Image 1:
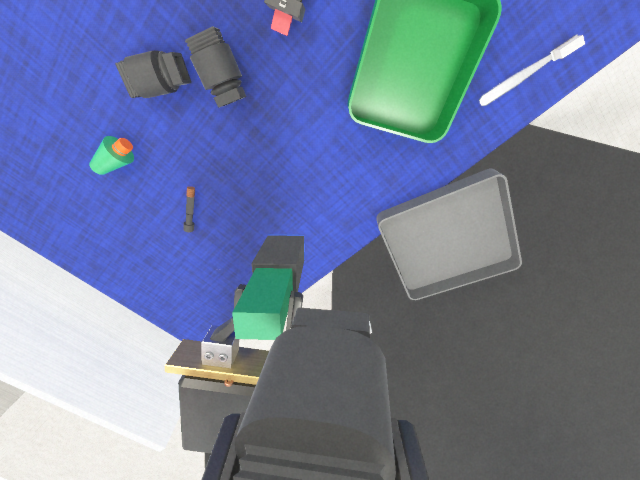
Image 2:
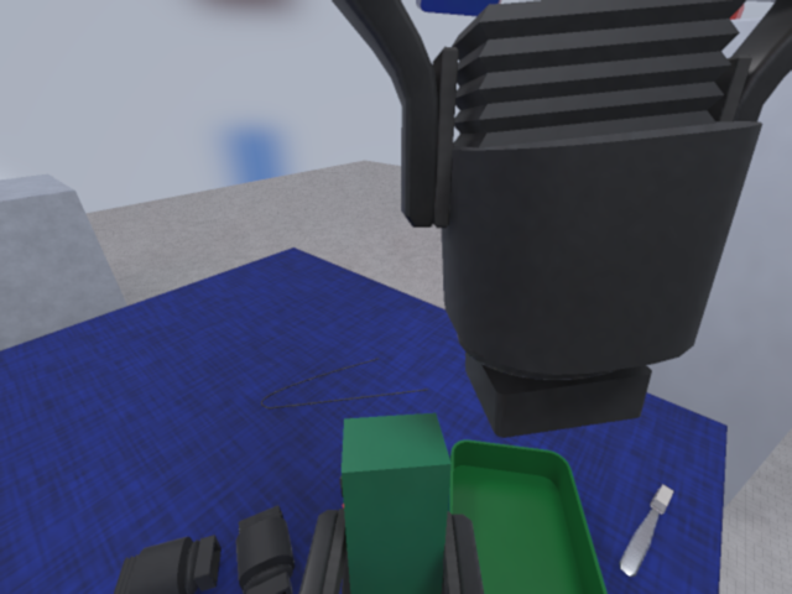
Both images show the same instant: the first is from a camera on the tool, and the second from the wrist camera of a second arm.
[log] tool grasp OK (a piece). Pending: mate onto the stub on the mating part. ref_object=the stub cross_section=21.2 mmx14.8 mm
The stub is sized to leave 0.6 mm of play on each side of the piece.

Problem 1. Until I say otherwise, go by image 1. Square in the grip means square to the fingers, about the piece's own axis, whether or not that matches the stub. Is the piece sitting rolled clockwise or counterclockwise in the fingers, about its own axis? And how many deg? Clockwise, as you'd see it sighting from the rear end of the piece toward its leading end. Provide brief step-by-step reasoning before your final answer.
Across its leading end, its midline runs from (297, 328) to (367, 335)
Square in the fingers, that would run from (297, 328) to (367, 335)
So it's rolled about 0°
Answer: 0°
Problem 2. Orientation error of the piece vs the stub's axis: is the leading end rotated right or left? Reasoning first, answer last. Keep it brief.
Leading end at (332, 332)
50 mm back along its center line: (313, 464)
If it were straight, that would be at (332, 460)
The difference has a component of 16.4 px left
At about 3.81 px/mm, that's 16.4 / 3.81 = 4.3 mm
Its rear end leans asin(4.3 / 50) = 5° that way, so its leading end points right
Answer: Right
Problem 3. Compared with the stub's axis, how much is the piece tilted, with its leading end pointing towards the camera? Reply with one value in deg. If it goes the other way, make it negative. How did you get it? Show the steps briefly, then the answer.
If it were straight, the piece would be seen about 39° from end-on
It's seen about 42° from end-on
Its rear end leans 42 - 39 = 3° farther from the camera, so its leading end points closer to the camera
Answer: 3
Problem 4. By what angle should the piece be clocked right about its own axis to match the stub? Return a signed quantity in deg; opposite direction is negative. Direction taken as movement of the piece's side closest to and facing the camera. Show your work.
Across its leading end, its midline runs from (297, 328) to (367, 335)
Matched to the stub, that would run from (297, 328) to (367, 335)
So it's rolled about 0°
Answer: 0
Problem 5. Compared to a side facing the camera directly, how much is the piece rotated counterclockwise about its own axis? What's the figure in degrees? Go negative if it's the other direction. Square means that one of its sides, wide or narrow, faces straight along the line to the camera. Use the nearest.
5
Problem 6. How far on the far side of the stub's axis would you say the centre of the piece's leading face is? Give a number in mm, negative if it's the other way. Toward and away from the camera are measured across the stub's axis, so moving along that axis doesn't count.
-10.1
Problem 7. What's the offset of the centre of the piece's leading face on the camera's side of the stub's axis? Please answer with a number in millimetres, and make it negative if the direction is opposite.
10.1
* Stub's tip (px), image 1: (257, 326)
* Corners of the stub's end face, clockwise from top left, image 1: (232, 312), (279, 313), (281, 340), (235, 339)
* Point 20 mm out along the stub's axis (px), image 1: (244, 360)
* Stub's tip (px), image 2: (393, 439)
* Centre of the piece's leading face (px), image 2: (543, 390)
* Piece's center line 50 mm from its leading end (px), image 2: (568, 148)
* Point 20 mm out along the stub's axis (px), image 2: (393, 358)
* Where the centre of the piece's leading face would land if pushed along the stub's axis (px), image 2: (538, 416)
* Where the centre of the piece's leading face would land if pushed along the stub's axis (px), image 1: (332, 321)
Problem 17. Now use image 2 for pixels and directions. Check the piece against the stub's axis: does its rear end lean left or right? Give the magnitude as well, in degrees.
Left, 4°
